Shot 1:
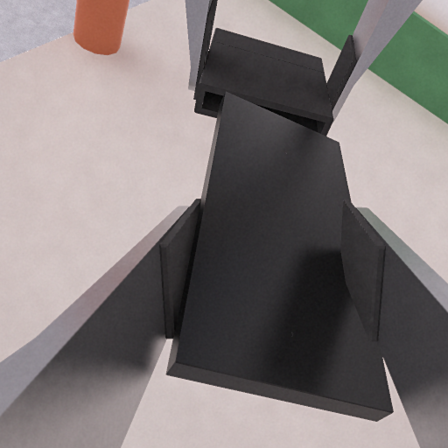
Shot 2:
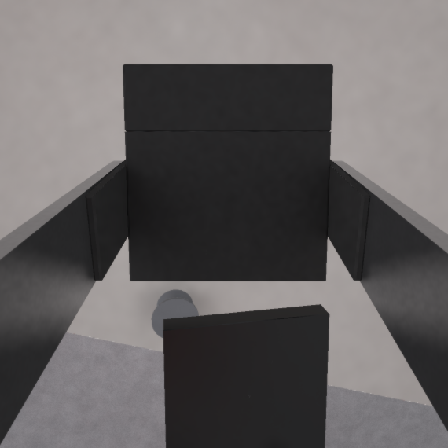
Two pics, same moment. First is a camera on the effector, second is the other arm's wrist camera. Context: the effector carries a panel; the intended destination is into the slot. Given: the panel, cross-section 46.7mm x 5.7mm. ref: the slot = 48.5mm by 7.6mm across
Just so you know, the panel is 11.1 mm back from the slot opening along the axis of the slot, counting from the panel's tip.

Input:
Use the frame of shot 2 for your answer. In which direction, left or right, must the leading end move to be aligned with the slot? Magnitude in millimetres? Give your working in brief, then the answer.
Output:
Leading end at [247, 316], slot at [227, 271]
Gap along the axis ≈ 11.1 mm
Pushed straight in, it lands at [247, 278]
Its miss has a component of 19.8 px right
Scale that way ≈ 3.53 px/mm
Offset = 19.8 / 3.53 = 5.6 mm
=> 5.6 mm left
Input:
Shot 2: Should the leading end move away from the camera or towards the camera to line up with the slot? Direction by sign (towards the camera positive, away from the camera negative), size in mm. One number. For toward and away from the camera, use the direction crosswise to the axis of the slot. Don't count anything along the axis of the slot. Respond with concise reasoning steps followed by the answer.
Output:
Shot 2: leading end at [247, 316], slot at [227, 271]
Shot 1: leading end at [281, 123], slot at [264, 115]
Let g be the gap along the axis, d the offset away from shot 2's camera, and s the offset to the right in shot 2
s ≈ 5.6 mm
In shot 2 it looks 12.1 mm out along the axis: 0.92 g - 0.39 d + 0.01 s = 12.1
In shot 1 it looks 2.7 mm out along the axis: 0.5 g + 0.85 d + 0.18 s = 2.7
Solving: g = 11.2 mm, d = -4.6 mm
=> -4.6
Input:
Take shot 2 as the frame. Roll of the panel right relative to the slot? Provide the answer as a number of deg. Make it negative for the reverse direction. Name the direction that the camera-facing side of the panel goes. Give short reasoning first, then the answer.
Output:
Across its leading end, its midline runs from [163, 324] to [325, 308]
Matched to the slot, that would run from [164, 316] to [330, 316]
So it's rolled about 10° right
=> 10
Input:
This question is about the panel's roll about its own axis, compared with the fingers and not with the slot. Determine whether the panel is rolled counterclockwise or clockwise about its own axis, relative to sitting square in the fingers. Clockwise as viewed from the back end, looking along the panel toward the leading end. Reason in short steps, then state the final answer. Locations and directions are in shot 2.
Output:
Across its leading end, its midline runs from [163, 324] to [325, 308]
Square in the fingers, that would run from [171, 304] to [333, 329]
So it's rolled about 26° clockwise
=> clockwise
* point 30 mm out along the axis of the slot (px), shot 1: [262, 160]
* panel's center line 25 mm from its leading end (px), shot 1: [282, 164]
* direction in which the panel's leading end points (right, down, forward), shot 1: [0.02, -0.68, 0.73]
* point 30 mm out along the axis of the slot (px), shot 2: [227, 367]
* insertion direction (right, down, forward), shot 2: [0.00, -0.99, -0.12]
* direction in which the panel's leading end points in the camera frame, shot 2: [0.00, -0.99, -0.12]
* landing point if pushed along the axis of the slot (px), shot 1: [281, 108]
